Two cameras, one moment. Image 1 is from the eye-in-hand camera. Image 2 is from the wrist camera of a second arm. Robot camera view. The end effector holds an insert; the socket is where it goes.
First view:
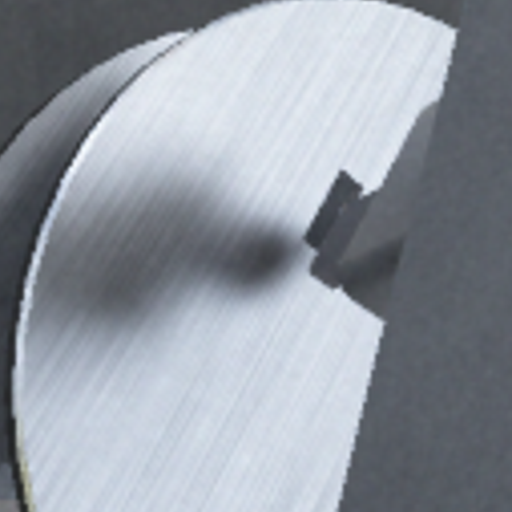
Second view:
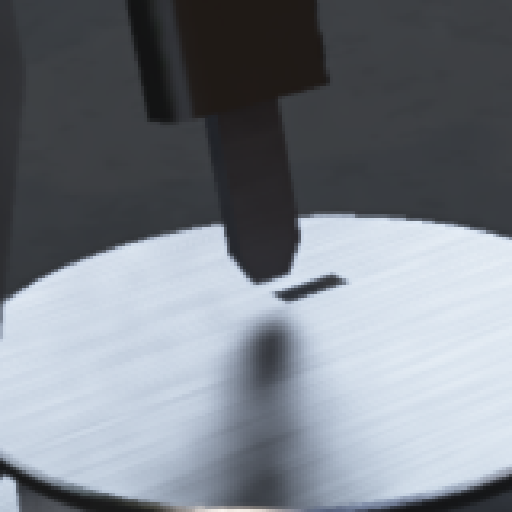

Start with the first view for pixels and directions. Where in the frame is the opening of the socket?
[333, 213]
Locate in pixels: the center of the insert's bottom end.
[323, 254]
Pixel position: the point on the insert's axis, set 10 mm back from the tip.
[376, 229]
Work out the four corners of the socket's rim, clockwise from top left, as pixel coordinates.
[341, 168], [364, 187], [326, 259], [301, 239]
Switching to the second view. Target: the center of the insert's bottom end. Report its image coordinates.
[270, 279]
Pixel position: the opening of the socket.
[310, 288]
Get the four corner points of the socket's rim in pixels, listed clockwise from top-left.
[270, 293], [332, 273], [350, 282], [287, 303]
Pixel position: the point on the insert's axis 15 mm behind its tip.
[243, 122]
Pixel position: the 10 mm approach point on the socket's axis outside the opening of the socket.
[305, 190]
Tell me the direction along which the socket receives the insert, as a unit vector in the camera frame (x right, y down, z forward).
[0.05, 0.90, 0.43]
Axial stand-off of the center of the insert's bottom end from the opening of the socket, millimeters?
2.2 mm
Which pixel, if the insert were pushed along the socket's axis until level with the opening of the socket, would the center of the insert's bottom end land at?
[271, 300]
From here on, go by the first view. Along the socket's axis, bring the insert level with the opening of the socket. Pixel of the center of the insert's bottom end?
[309, 257]
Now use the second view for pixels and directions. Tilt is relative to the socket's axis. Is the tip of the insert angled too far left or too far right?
Too far right
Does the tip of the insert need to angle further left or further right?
Further left
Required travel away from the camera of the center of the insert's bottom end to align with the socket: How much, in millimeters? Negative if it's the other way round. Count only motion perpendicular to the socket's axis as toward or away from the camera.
2.4
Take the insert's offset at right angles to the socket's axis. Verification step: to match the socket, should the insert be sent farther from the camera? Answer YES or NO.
YES
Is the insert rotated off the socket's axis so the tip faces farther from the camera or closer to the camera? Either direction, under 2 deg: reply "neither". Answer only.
closer
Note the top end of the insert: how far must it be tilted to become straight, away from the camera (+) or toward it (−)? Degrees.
-10°
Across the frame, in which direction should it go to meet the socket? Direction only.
right
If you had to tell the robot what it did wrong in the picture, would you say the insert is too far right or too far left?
I'd say it's too far left.
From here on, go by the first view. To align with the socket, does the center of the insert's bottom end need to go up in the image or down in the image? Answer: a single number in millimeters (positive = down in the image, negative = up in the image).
-3.3
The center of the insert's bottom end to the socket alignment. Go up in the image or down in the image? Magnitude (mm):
3.3 mm up
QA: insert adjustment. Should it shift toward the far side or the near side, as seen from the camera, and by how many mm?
Far side, 3.0 mm
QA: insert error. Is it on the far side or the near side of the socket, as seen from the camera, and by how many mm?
Near side, 3.0 mm
